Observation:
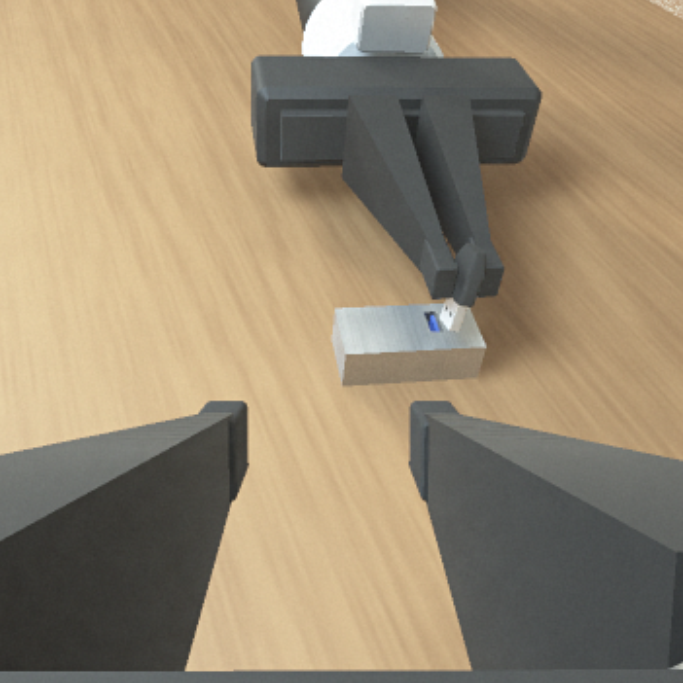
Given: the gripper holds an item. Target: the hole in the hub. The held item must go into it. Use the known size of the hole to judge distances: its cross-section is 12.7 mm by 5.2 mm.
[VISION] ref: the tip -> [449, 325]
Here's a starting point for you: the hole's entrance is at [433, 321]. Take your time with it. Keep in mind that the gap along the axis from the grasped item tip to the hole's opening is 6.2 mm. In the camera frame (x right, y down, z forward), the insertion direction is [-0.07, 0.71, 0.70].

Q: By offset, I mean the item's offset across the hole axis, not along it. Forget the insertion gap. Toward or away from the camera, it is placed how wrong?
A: Too much toward the camera
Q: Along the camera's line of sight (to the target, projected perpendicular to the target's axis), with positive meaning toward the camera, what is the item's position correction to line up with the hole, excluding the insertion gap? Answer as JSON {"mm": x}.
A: {"mm": -7.3}
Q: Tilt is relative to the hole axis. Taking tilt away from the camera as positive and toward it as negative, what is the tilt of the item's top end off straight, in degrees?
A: +20°
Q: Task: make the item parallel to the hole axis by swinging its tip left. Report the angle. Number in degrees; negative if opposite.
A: -6
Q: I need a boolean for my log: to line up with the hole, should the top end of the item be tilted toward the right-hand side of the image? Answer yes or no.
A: no
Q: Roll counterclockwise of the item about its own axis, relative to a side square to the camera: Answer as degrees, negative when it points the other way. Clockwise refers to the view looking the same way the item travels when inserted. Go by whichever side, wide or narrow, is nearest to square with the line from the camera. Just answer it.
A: 26
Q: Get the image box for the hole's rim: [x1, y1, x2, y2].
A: [423, 311, 443, 332]
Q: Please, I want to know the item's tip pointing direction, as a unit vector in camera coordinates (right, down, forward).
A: [-0.25, 0.87, 0.44]
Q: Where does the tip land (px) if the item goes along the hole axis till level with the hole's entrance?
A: [446, 336]
